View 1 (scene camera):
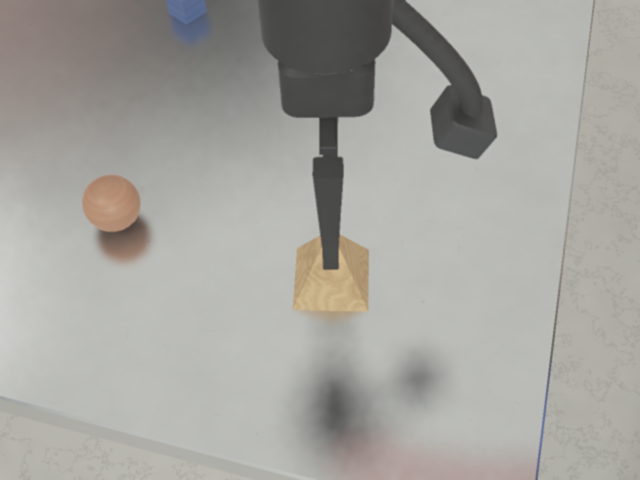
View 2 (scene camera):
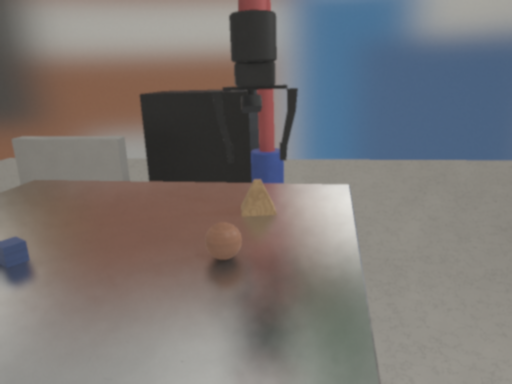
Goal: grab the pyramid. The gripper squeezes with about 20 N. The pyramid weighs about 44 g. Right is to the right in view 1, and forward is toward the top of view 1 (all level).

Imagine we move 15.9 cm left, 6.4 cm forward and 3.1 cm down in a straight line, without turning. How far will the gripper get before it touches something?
All the way
